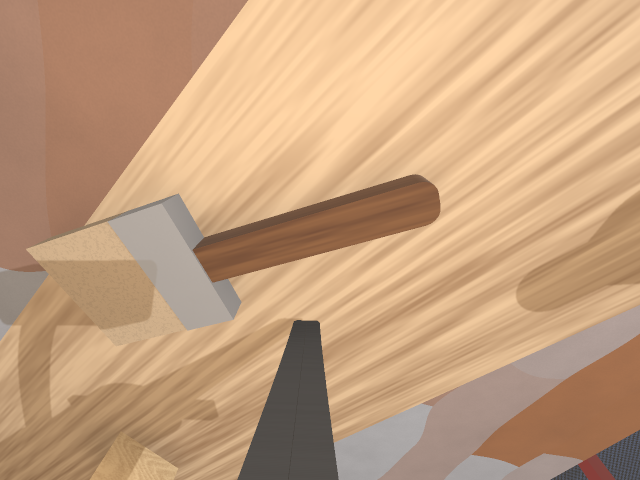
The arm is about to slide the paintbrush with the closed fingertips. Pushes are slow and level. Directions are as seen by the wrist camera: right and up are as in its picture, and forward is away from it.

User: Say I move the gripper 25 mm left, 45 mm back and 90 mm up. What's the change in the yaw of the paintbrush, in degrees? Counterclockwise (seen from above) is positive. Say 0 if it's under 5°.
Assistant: 43

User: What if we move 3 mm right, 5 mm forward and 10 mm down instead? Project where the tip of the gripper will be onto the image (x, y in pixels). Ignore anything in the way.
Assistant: (312, 339)

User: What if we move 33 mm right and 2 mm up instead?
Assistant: (371, 319)
